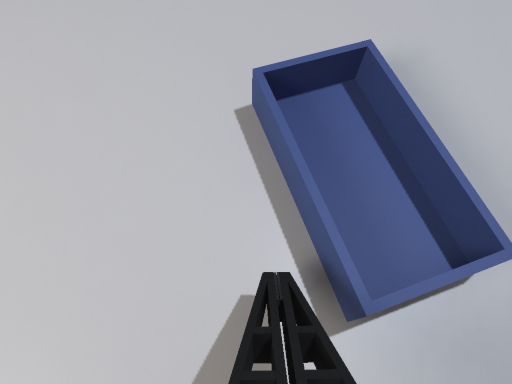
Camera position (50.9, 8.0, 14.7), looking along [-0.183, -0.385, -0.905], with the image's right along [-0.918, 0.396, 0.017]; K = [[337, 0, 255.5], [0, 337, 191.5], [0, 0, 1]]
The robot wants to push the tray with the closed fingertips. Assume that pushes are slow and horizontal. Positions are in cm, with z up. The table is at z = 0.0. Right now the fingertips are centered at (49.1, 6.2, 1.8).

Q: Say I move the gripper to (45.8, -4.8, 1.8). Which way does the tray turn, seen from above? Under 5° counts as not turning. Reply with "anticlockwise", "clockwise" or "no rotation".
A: no rotation

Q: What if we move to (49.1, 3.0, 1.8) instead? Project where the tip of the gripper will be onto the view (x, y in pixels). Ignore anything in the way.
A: (242, 208)

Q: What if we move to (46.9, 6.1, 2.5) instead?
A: (329, 251)
